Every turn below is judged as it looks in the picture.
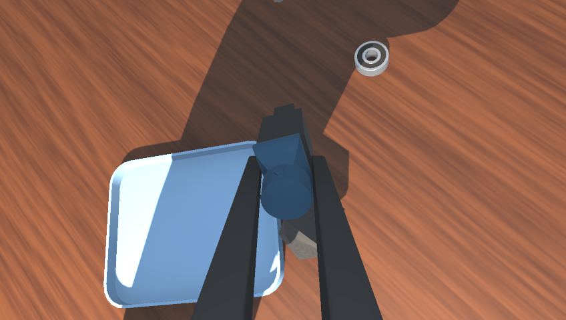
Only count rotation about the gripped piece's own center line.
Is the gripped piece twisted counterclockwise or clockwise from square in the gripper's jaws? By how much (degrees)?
Counterclockwise, 16°
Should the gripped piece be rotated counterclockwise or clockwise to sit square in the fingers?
Clockwise
